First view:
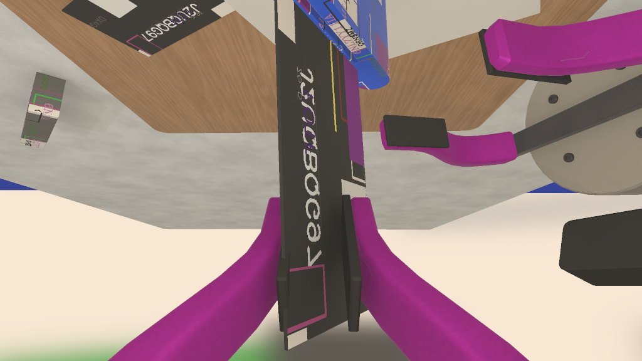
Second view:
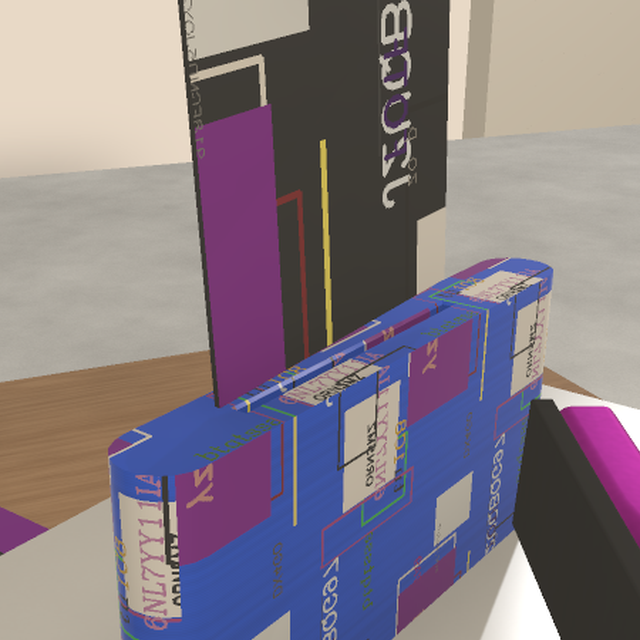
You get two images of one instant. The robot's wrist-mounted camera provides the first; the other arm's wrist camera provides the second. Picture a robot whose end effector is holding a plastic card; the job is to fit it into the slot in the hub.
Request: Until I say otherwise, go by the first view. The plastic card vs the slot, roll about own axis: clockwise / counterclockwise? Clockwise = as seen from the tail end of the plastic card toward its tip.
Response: Clockwise
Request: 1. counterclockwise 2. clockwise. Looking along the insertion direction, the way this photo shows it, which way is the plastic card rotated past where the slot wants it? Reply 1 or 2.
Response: 2
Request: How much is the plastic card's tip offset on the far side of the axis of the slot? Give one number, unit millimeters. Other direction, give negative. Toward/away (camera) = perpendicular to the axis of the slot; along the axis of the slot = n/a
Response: 3.2
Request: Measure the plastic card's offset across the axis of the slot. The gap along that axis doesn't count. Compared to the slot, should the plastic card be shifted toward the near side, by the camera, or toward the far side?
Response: Toward the near side, 3.2 mm.
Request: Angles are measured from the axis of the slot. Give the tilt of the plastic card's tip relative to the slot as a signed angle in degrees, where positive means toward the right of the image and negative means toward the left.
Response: -3°
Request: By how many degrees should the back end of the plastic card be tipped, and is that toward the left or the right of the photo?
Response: 3°, toward the left.
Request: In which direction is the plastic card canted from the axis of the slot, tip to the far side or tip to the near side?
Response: Near side
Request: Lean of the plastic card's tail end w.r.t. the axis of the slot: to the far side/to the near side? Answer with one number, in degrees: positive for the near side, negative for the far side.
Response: -4
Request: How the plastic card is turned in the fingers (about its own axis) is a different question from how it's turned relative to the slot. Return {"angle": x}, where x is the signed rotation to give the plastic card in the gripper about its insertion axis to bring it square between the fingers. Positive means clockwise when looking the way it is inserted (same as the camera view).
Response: {"angle": 28}
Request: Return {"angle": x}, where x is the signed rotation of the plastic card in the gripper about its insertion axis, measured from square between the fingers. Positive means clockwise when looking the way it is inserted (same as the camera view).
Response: {"angle": -28}
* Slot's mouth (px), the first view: x=319, y=20
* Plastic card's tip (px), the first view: x=324, y=35
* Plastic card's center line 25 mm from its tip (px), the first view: x=328, y=110
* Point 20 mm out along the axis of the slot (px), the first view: x=319, y=78
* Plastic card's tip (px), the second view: x=342, y=336
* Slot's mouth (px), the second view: x=356, y=349
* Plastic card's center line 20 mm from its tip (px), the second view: x=338, y=208
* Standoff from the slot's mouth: 3.2 mm
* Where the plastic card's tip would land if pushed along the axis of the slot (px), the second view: x=341, y=356
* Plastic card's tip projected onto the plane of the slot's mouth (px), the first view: x=324, y=26
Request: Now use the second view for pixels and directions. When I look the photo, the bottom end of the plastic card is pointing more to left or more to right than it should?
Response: right
